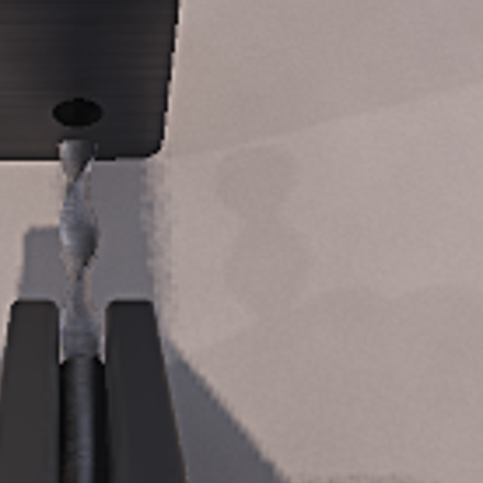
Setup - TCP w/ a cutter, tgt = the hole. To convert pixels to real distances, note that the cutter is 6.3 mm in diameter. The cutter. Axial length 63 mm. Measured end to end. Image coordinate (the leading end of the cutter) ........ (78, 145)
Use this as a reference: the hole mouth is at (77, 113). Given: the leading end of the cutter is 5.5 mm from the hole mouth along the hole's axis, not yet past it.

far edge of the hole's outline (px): (78, 127)
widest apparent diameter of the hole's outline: 51 px
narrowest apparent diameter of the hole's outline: 29 px
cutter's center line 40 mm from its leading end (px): (82, 403)
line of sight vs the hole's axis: 56 degrees
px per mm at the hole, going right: 6.3
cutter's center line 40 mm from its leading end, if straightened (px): (83, 403)
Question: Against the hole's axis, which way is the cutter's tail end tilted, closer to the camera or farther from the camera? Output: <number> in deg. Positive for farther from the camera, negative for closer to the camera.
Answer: 0
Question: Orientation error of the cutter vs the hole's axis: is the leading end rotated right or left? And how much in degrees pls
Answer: 0 degrees
